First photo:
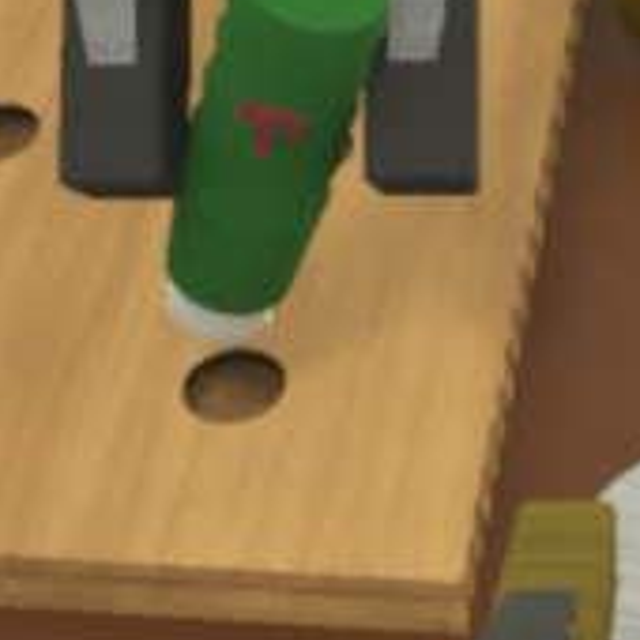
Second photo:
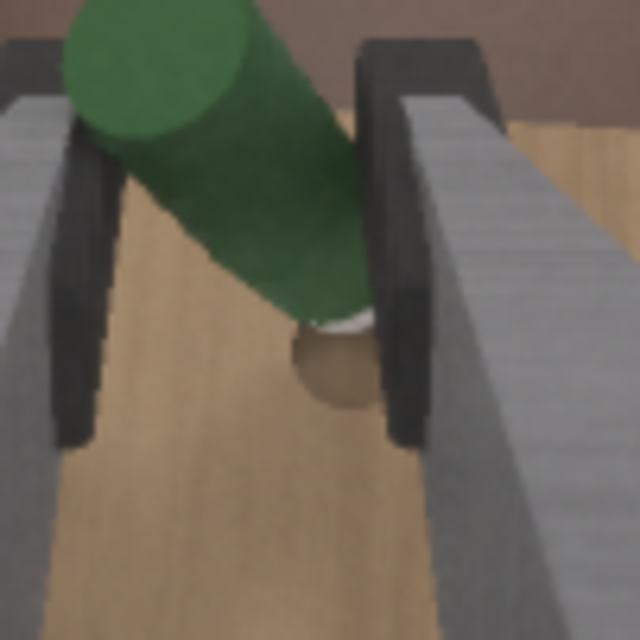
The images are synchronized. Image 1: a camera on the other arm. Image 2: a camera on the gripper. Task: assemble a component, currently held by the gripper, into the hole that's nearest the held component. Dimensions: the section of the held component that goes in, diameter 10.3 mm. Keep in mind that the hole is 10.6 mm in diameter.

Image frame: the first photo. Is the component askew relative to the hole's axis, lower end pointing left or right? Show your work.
Lower end at (218, 304)
30 mm back along its center line: (281, 90)
If it were straight, that would be at (173, 64)
The difference has a component of 101.2 px right
At about 11.41 px/mm, that's 101.2 / 11.41 = 8.9 mm
Its upper end leans asin(8.9 / 30) = 17° that way, so its lower end points left
Answer: left
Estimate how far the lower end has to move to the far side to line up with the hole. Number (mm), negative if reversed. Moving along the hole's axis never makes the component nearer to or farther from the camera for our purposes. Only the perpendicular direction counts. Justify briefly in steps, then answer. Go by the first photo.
The first photo: lower end at (218, 304), hole at (234, 385)
The second photo: lower end at (347, 276), hole at (349, 352)
Let g be the gap along the axis, d the offset away from the first photo's camera, and s the offset to the right in the first photo
s ≈ -0.1 mm
In the first photo it looks 8.0 mm out along the axis: 0.7 g + 0.71 d = 8.0
In the second photo it looks 6.1 mm out along the axis: 0.26 g - 0.87 d - 0.42 s = 6.1
Solving: g = 14.2 mm, d = -2.7 mm
Answer: 2.7
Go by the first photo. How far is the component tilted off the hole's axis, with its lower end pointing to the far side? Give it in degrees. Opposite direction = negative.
9
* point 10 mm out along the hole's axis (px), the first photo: (221, 315)
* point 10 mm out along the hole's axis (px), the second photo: (354, 321)
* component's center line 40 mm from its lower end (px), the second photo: (174, 70)
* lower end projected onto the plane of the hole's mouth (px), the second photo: (341, 323)
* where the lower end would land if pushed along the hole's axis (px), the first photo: (237, 405)
